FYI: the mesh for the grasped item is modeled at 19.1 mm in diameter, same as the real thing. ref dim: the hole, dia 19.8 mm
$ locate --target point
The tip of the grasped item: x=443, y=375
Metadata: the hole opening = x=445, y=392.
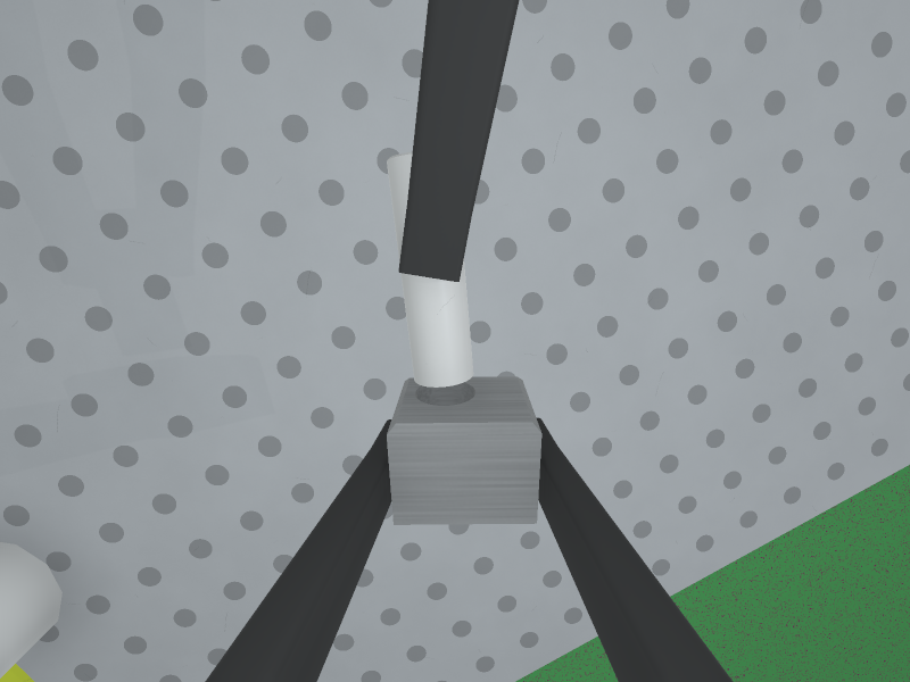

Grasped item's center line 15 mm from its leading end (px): x=439, y=330
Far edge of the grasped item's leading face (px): x=443, y=366
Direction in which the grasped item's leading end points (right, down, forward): [0.09, 0.96, 0.28]
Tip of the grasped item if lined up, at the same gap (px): x=445, y=375
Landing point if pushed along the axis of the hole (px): x=444, y=392
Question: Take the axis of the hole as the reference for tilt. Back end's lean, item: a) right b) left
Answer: b
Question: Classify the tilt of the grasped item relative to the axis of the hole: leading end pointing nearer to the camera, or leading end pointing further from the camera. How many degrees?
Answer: 2° nearer
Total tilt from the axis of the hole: 5°
